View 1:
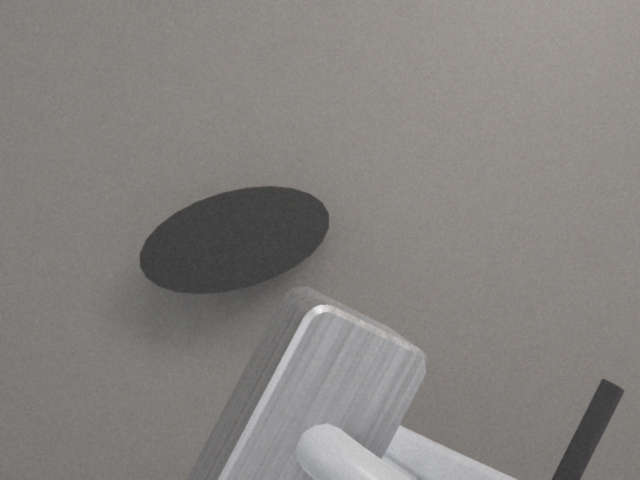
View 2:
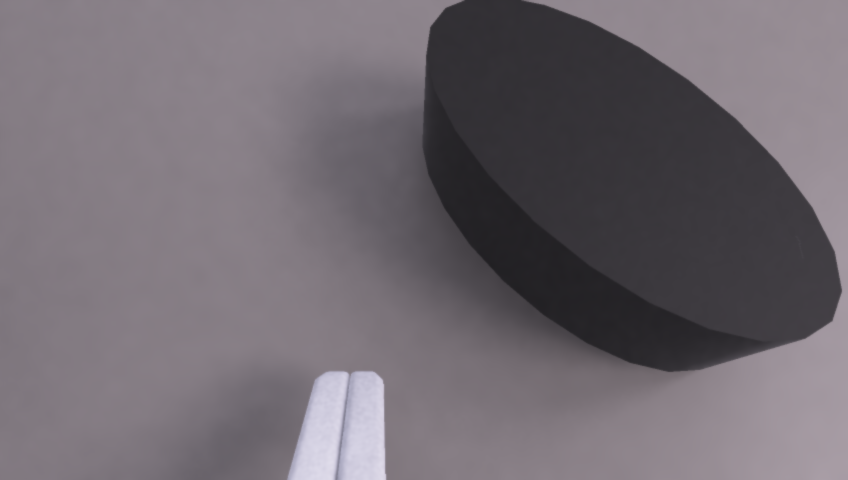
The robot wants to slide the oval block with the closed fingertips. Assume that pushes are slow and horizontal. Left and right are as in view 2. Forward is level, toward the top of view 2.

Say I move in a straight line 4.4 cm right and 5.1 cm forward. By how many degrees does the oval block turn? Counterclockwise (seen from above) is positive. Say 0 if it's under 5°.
-35
